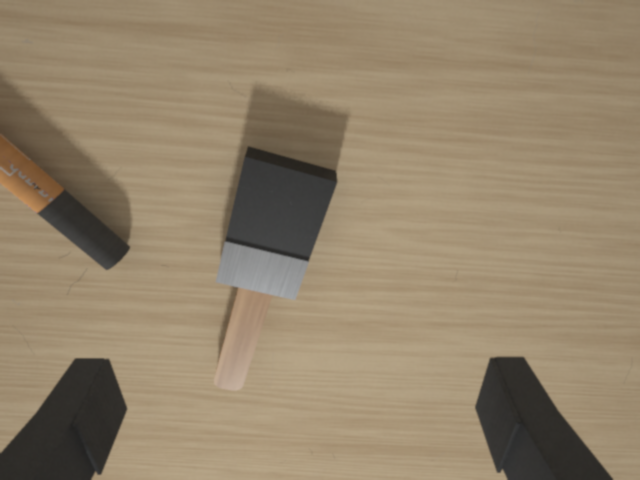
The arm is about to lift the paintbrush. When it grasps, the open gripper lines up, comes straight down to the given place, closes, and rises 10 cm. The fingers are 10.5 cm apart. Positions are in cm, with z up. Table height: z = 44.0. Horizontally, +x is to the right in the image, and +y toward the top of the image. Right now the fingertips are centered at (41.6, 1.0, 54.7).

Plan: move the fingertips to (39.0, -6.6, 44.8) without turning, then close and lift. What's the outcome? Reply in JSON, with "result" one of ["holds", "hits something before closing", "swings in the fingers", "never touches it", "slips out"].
{"result": "holds"}
